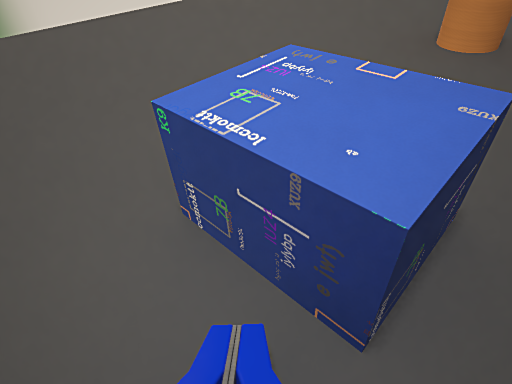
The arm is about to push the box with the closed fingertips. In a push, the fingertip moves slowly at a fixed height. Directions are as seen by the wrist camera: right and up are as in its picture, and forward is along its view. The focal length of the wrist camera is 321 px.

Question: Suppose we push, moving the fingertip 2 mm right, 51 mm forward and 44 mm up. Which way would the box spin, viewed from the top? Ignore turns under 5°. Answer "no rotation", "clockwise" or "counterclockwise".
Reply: clockwise
